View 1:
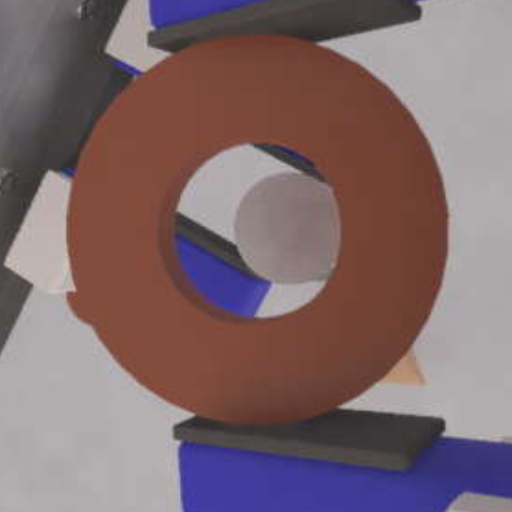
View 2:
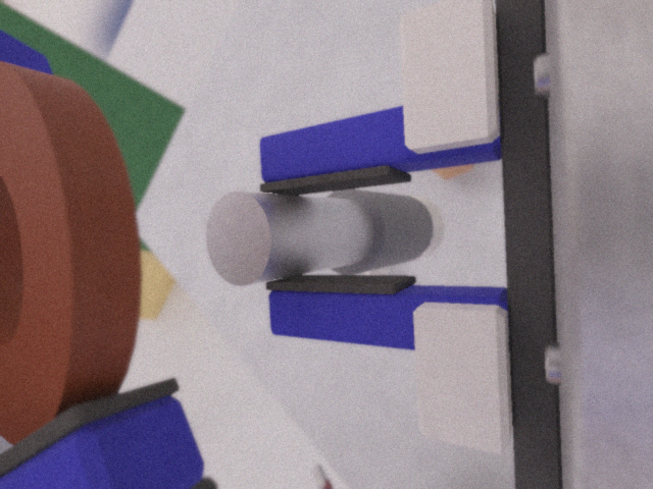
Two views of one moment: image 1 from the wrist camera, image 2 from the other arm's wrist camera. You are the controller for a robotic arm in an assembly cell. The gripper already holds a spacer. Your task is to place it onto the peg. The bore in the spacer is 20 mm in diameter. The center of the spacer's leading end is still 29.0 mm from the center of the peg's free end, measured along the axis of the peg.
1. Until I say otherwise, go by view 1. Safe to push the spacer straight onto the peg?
Yes. It's lined up and straight, so push it straight on.
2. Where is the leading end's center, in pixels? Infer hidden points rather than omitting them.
[257, 230]
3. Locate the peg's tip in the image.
[288, 228]
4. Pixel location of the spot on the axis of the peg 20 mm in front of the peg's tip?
[265, 230]
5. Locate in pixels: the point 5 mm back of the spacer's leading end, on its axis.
[248, 231]
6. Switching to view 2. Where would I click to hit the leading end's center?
[52, 253]
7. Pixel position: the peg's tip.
[236, 238]
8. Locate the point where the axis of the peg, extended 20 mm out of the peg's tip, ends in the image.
[127, 245]
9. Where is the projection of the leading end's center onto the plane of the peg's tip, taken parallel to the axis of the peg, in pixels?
[234, 240]
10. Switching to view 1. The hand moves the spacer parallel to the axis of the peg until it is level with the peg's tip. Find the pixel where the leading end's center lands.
[293, 228]
